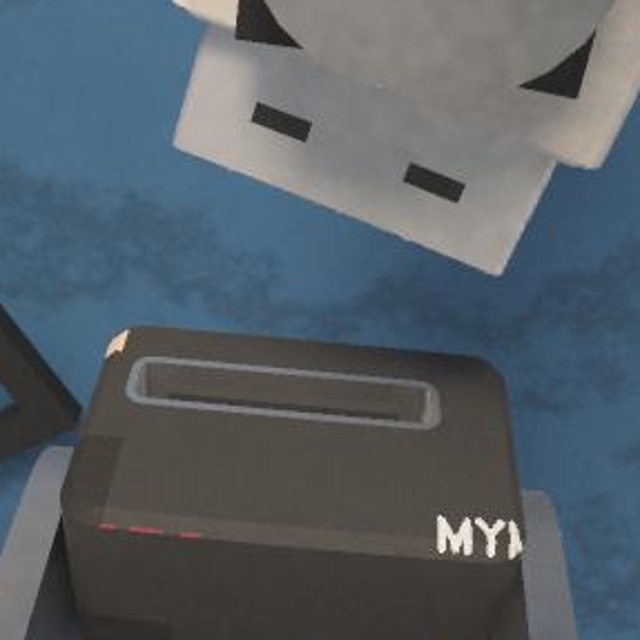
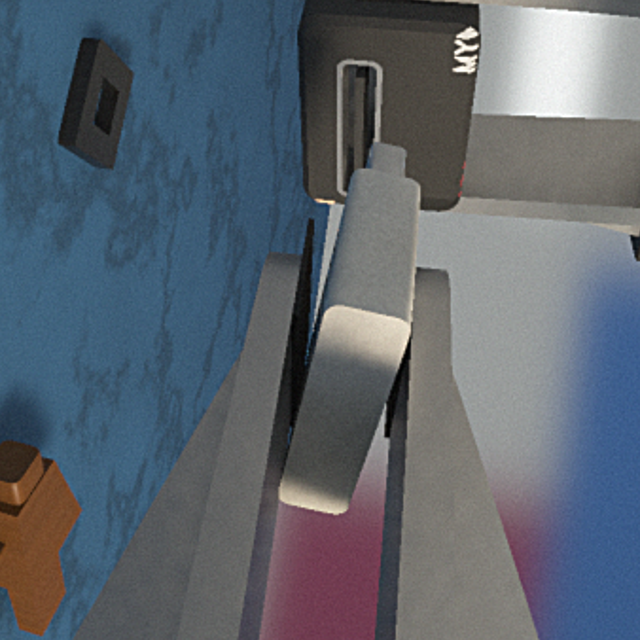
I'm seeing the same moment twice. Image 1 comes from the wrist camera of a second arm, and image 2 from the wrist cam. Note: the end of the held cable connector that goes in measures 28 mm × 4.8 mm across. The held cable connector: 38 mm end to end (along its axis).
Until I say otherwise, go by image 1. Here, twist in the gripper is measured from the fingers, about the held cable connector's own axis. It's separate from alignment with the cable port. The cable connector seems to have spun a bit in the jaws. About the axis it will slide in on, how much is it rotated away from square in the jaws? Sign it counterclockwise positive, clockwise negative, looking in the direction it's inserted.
-7°
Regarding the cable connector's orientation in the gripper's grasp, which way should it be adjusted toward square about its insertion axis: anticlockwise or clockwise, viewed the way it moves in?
Anticlockwise
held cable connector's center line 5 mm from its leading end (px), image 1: [360, 146]
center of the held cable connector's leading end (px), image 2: [367, 226]
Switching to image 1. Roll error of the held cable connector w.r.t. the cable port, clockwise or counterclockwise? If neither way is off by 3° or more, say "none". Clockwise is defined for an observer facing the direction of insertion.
clockwise
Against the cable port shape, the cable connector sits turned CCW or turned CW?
CW
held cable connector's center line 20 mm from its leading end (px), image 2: [353, 317]
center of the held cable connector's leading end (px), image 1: [340, 199]
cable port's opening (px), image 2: [358, 133]
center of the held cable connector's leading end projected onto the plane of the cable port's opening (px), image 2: [380, 119]
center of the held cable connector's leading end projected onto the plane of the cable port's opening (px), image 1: [317, 420]
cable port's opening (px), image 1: [283, 392]
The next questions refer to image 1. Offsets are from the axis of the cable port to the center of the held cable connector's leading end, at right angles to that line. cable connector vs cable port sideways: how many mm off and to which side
3.4 mm, right
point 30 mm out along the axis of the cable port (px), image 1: [306, 104]
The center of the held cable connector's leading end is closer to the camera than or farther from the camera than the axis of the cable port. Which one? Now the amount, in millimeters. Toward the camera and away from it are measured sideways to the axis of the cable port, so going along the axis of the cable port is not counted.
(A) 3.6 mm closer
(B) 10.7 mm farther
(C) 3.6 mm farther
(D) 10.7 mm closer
A
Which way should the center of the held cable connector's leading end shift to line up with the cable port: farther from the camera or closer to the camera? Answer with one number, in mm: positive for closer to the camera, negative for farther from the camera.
-3.6
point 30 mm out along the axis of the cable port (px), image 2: [338, 273]
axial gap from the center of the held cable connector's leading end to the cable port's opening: 23.6 mm
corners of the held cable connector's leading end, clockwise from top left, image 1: [188, 126], [503, 252], [500, 280], [168, 148]
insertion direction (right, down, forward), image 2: [0.10, -0.70, 0.71]
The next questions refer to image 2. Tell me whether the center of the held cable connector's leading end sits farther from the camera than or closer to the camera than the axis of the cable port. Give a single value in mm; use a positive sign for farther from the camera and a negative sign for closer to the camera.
-3.6
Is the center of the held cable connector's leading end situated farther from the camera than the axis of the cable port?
no
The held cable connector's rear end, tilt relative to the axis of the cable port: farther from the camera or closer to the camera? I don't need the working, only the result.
closer
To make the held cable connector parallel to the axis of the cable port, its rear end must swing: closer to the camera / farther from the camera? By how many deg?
13° farther
